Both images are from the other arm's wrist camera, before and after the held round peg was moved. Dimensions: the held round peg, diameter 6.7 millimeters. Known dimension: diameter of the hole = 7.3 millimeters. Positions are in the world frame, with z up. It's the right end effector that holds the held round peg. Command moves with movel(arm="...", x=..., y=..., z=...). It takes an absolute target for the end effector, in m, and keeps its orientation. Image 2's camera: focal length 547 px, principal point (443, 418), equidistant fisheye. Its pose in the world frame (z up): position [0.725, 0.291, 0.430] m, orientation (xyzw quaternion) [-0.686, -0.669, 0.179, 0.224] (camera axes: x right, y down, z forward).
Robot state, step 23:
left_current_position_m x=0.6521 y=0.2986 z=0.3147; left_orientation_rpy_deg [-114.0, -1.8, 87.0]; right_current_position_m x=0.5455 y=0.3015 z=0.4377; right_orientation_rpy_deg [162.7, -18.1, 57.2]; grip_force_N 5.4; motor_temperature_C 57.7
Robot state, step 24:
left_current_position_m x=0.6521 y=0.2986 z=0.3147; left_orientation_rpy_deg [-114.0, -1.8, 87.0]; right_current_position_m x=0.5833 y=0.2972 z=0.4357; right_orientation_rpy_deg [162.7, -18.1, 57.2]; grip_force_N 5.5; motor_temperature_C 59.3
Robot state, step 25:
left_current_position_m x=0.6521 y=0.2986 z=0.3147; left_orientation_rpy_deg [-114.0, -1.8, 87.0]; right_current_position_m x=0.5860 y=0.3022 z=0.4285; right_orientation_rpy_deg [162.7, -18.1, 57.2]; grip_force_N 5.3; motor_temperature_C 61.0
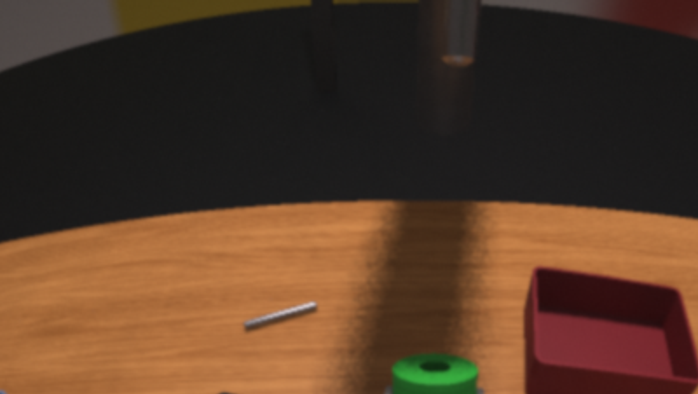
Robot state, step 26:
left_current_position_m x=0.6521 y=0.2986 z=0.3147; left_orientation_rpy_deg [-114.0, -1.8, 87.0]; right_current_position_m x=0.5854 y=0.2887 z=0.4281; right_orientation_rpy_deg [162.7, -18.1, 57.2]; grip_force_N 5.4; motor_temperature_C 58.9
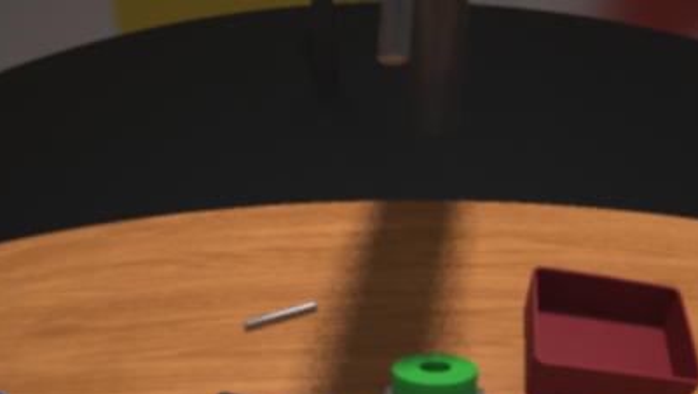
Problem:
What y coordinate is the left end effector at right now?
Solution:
0.2986 m
